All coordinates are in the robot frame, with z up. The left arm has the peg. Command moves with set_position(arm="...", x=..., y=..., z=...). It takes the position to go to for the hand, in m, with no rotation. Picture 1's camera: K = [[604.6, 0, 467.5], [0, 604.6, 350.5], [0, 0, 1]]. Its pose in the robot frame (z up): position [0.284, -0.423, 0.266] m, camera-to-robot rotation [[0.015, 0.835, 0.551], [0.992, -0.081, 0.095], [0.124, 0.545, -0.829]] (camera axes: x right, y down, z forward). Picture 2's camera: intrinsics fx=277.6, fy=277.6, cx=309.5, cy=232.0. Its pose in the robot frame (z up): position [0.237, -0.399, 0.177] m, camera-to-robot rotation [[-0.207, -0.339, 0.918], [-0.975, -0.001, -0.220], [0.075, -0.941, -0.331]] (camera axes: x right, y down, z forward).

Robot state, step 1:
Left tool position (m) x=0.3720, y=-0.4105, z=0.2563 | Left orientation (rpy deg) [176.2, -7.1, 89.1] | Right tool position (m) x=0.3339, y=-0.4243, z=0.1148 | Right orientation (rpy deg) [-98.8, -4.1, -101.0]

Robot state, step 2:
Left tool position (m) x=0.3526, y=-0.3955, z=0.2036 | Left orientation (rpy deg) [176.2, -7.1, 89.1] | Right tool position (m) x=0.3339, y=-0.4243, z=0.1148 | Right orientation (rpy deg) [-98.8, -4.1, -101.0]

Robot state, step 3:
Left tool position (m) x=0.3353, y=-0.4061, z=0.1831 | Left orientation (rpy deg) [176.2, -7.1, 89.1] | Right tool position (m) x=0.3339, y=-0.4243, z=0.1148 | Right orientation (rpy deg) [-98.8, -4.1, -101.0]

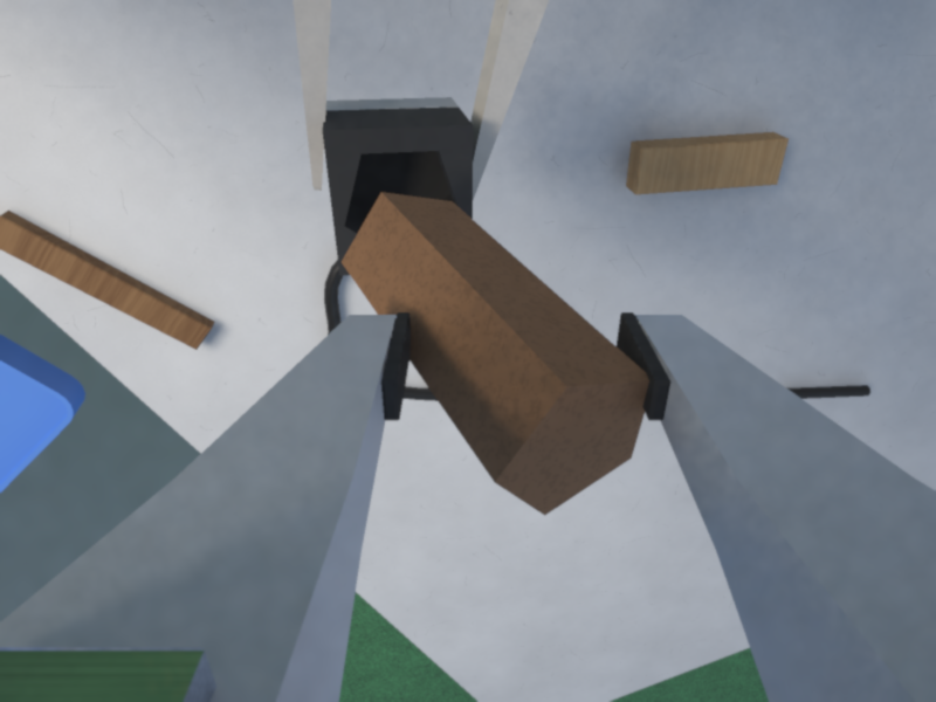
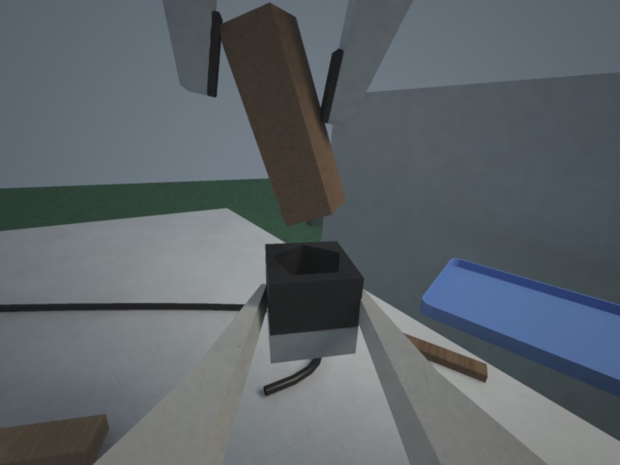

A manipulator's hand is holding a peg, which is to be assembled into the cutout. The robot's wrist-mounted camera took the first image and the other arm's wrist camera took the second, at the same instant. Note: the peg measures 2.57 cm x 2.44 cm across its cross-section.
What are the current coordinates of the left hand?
x=0.3353, y=-0.4061, z=0.1831
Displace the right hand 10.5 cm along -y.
set_position(arm="right", x=0.3339, y=-0.5293, z=0.1148)
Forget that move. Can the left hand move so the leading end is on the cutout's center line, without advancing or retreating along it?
set_position(arm="left", x=0.3324, y=-0.4048, z=0.1830)
